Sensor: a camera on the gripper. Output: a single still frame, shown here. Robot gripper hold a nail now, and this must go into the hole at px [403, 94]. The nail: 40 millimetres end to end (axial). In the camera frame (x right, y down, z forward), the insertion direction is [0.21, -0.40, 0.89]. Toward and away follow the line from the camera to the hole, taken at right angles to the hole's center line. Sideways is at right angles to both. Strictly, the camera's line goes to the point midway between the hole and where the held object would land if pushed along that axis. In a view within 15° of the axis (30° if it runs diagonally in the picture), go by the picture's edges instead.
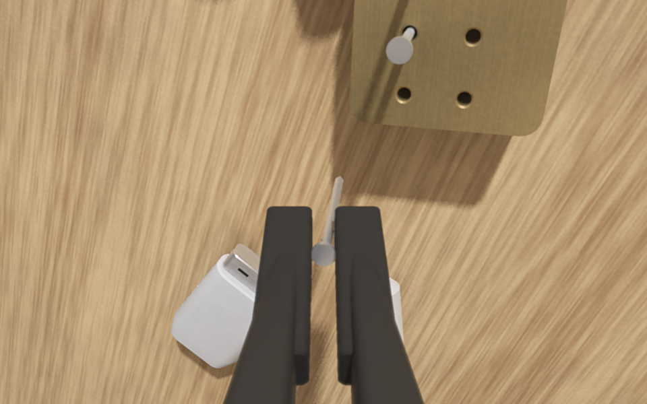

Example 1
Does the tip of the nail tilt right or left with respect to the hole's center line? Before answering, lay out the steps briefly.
Tip at (340, 176)
30 mm back along its center line: (328, 230)
If it were straight, that would be at (312, 230)
The difference has a component of 15.1 px right
At about 5.06 px/mm, that's 15.1 / 5.06 = 3.0 mm
Its rear end leans asin(3.0 / 30) = 6° that way, so its tip points left
Final answer: left

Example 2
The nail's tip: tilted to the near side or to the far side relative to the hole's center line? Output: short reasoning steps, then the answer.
Tip at (340, 176)
30 mm back along its center line: (328, 230)
If it were straight, that would be at (312, 230)
The difference has a component of 6.5 px to the near side
At about 4.4 px/mm, that's 6.5 / 4.4 = 1.5 mm
Its rear end leans asin(1.5 / 30) = 3° that way, so its tip points to the far side
Final answer: far side

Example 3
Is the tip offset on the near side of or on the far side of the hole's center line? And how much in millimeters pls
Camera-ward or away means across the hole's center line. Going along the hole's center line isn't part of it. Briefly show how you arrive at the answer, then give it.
Tip at (340, 176), hole at (403, 94)
Gap along the axis ≈ 0.2 mm
Pushed straight in, it lands at (340, 176)
Its miss has a component of 100.4 px to the far side
Scale that way ≈ 4.02 px/mm
Offset = 100.4 / 4.02 = 25.0 mm
Final answer: 25.0 mm to the far side

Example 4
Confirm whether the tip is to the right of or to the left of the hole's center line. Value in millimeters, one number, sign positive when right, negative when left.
-5.7
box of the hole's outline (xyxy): [396, 87, 411, 101]
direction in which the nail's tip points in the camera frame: [0.10, -0.40, 0.91]
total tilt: 6 degrees
